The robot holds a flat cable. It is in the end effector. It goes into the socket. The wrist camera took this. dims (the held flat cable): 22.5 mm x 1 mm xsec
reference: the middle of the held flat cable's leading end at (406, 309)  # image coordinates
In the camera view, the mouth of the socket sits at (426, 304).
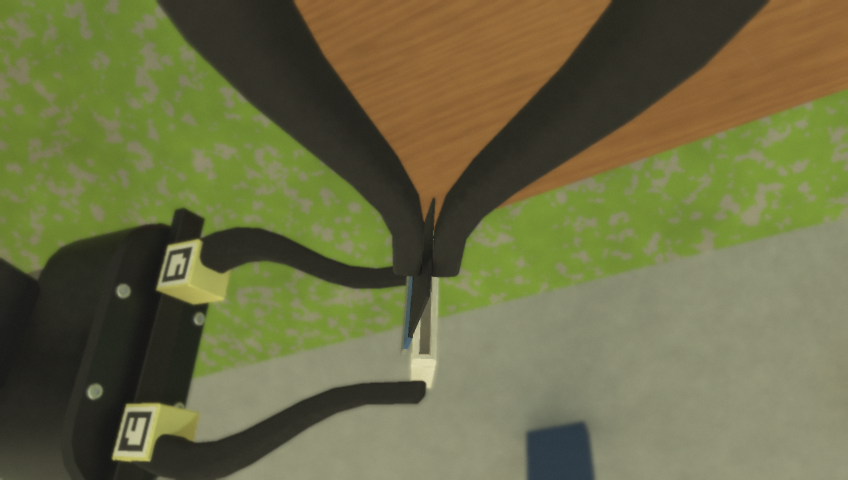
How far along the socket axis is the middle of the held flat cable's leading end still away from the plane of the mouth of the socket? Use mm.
4.4 mm
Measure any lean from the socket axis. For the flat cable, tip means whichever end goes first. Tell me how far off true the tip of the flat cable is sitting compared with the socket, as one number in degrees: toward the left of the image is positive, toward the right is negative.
9°
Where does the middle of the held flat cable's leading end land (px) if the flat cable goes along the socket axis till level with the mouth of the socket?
(406, 315)
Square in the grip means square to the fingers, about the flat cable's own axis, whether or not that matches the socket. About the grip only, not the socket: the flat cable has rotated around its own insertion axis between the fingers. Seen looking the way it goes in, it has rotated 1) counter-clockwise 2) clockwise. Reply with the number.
2
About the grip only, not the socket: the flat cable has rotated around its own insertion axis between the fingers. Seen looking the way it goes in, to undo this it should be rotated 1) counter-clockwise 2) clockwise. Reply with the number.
1
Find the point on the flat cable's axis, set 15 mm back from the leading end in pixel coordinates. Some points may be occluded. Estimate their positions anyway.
(418, 278)
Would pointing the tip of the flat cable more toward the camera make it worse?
Yes
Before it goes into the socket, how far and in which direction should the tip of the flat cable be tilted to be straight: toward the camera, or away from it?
8° away from the camera
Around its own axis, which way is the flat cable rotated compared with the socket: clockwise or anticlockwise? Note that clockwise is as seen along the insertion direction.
clockwise
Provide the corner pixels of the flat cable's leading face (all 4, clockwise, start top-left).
(407, 267), (411, 267), (404, 356), (400, 355)
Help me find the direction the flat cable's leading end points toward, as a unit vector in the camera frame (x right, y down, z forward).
[-0.19, 0.53, 0.83]
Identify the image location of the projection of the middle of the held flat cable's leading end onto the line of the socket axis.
(426, 297)
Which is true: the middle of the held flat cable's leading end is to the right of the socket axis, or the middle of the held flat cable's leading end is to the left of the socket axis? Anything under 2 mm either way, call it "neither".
left
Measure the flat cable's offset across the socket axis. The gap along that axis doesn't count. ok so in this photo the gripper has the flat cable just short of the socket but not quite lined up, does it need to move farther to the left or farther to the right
farther to the right
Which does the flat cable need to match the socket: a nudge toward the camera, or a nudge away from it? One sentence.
It needs a nudge away from the camera.
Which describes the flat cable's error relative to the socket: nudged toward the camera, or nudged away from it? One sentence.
It's nudged toward the camera.
